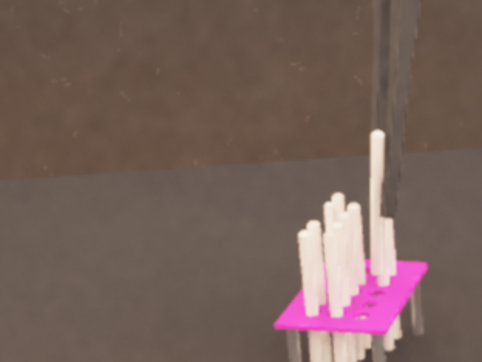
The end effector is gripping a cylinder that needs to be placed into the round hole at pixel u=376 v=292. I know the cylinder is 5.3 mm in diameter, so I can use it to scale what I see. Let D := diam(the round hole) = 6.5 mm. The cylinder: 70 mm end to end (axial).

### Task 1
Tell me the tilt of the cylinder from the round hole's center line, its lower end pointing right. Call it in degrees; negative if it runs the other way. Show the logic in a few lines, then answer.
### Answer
Lower end at [377, 273]
50 mm back along its center line: [377, 174]
If it were straight, that would be at [368, 164]
The difference has a component of 8.4 px right
At about 2.39 px/mm, that's 8.4 / 2.39 = 3.5 mm
Its upper end leans asin(3.5 / 50) = 4° that way, so its lower end points left
Final answer: -4

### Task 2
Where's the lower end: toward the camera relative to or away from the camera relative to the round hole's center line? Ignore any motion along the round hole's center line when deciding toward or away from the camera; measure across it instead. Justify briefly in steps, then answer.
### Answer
Lower end at [377, 273], round hole at [376, 292]
Gap along the axis ≈ 11.0 mm
Pushed straight in, it lands at [378, 297]
Its miss has a component of 4.5 px toward the camera
Scale that way ≈ 0.96 px/mm
Offset = 4.5 / 0.96 = 4.7 mm
Final answer: toward

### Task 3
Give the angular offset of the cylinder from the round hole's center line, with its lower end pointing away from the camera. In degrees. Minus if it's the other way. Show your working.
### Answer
If it were straight, the cylinder would be seen about 66° from end-on
It's seen about 55° from end-on
Its upper end leans 66 - 55 = 11° toward the camera, so its lower end points away from the camera
Final answer: +11

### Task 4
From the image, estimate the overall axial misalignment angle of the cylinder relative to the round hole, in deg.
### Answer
12°
